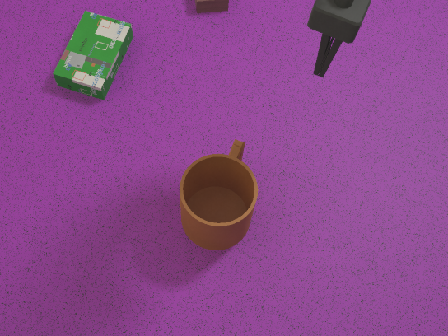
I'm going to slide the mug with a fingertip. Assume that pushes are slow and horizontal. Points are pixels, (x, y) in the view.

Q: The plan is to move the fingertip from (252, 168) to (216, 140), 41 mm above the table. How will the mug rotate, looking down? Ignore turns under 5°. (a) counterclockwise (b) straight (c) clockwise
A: a

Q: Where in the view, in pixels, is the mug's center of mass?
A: (218, 201)

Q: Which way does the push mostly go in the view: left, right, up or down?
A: left
